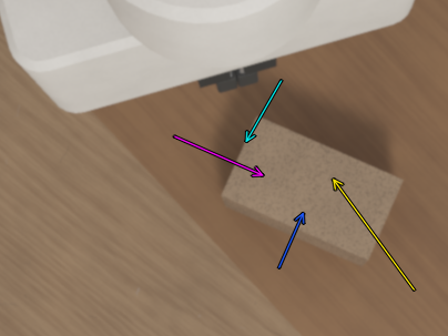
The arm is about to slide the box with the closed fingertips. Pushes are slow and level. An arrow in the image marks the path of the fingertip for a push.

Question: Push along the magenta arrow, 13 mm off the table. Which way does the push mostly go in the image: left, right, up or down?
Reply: right

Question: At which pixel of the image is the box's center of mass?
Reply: [311, 193]

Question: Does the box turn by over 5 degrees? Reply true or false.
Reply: false
